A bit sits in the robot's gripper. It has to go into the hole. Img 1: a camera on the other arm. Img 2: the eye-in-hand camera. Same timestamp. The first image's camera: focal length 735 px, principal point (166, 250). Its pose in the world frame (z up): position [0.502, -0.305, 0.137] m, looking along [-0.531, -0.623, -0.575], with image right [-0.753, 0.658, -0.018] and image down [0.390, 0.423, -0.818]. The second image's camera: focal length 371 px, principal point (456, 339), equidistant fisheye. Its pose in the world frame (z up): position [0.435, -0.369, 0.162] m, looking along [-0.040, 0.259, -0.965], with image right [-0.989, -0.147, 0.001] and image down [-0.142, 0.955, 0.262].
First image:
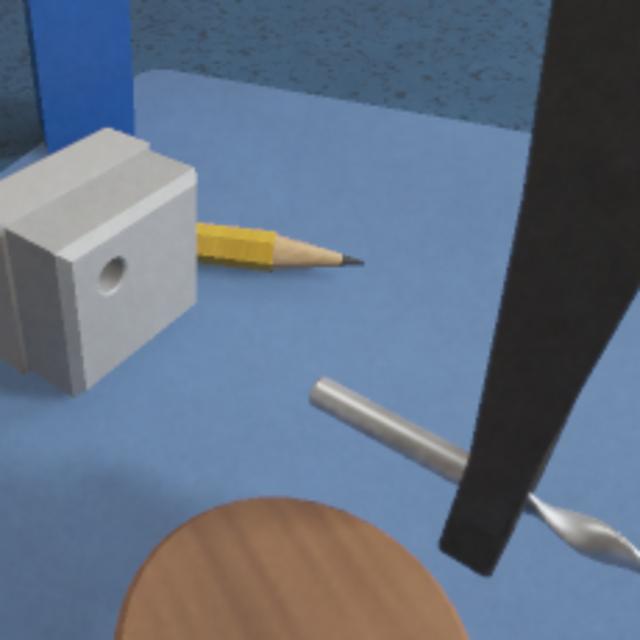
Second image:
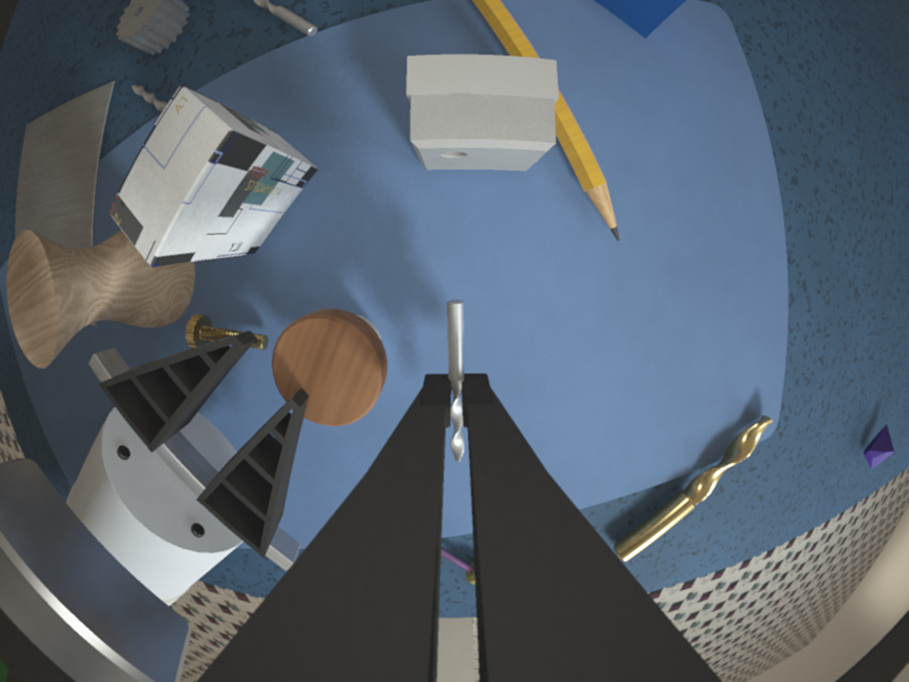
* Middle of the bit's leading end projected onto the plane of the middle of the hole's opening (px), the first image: (113, 283)
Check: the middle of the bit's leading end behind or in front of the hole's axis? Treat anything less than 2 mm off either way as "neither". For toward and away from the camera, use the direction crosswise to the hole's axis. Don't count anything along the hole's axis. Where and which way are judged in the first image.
neither
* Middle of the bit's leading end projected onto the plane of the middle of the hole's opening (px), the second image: (454, 156)
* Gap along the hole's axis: 42.9 mm
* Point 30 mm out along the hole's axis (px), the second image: (454, 257)
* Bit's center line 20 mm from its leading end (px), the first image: (439, 456)
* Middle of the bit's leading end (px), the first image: (315, 389)
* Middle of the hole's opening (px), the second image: (454, 154)
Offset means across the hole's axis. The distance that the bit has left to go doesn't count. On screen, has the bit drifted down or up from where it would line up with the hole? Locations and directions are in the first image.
Down
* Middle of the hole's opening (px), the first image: (112, 276)
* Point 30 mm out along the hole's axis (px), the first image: (246, 345)
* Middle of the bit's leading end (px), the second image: (455, 301)
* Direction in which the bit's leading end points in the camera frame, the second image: [-0.01, -0.96, -0.28]
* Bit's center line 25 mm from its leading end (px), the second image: (456, 379)
